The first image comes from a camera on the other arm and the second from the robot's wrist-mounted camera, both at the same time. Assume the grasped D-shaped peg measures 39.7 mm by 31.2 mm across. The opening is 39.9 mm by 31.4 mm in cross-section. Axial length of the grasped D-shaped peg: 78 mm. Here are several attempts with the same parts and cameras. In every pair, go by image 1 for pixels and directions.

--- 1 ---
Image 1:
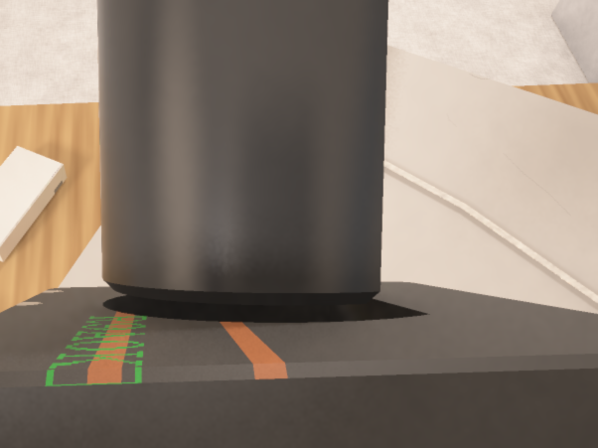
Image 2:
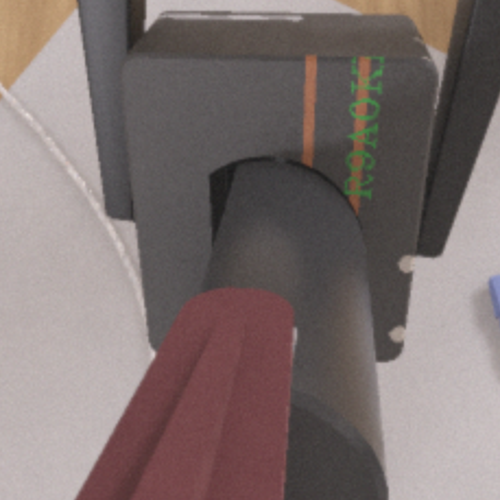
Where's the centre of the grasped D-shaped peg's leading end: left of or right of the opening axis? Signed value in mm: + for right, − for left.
-0.1
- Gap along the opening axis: 1.5 mm

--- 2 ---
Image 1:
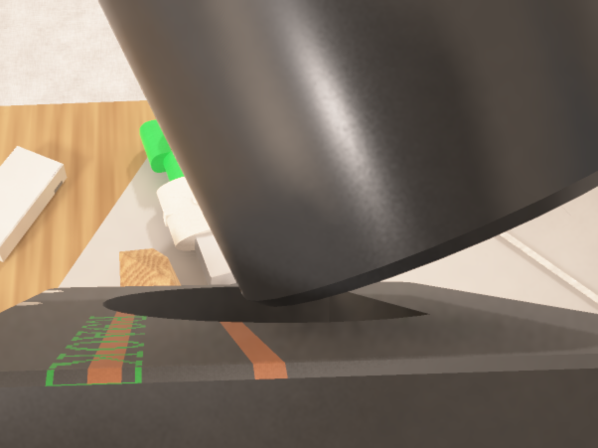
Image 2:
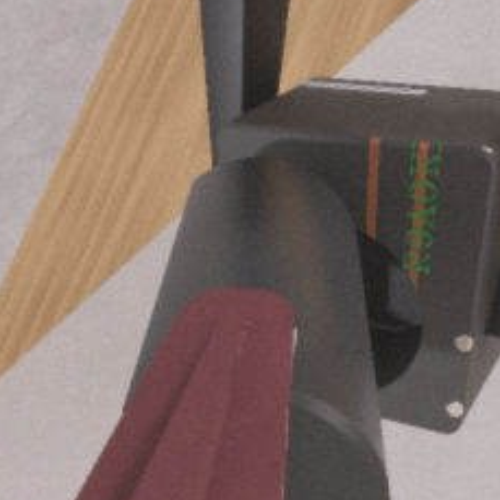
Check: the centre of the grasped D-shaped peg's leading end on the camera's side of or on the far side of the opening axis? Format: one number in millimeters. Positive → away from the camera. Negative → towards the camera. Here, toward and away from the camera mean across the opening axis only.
-10.0
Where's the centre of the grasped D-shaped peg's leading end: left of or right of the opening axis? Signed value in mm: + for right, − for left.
+16.6
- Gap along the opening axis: 9.1 mm

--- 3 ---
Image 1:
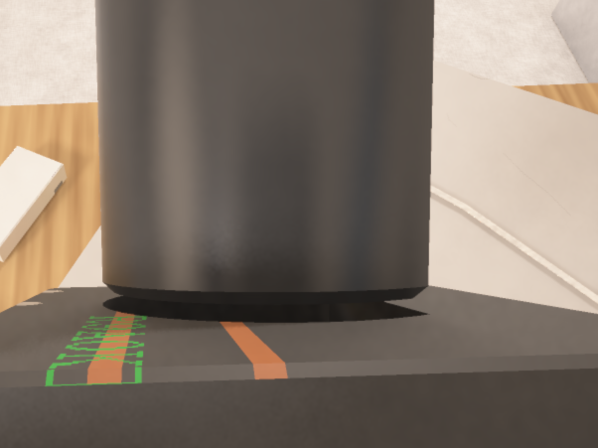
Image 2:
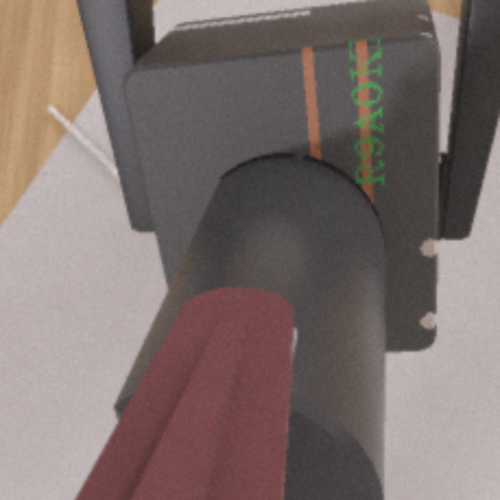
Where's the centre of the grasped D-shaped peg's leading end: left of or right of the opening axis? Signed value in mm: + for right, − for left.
-0.1
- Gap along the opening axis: 1.4 mm

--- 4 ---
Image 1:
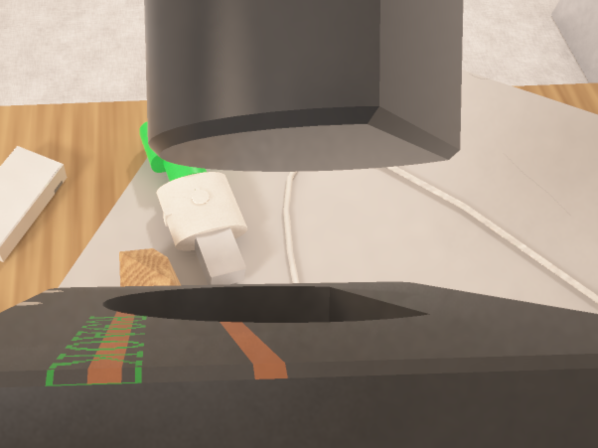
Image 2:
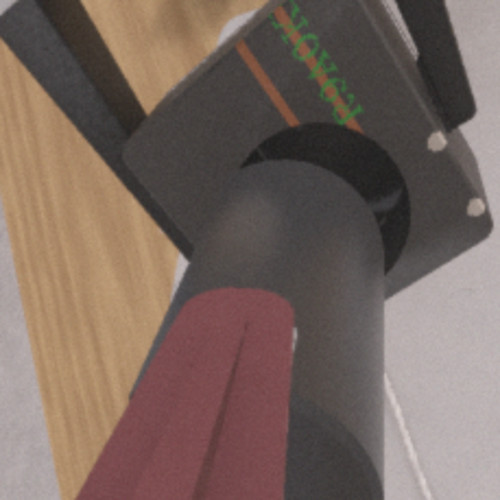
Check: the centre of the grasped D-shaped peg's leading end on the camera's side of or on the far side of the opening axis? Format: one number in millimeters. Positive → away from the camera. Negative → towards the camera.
-0.6
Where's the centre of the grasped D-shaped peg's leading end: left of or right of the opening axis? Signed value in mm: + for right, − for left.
+5.7
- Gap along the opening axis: 16.5 mm

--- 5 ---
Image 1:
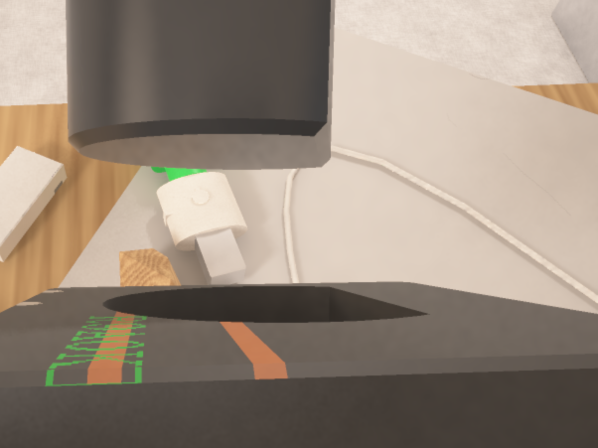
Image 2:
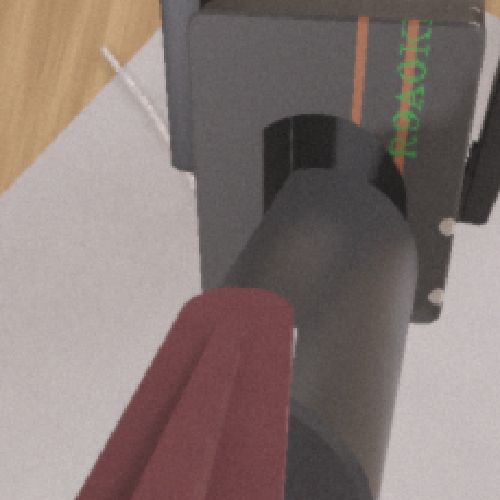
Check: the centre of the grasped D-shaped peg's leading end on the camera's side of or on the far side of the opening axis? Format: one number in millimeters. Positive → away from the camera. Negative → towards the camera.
+3.9
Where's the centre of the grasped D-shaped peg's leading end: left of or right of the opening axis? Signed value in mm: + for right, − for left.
-4.7
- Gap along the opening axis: 17.2 mm
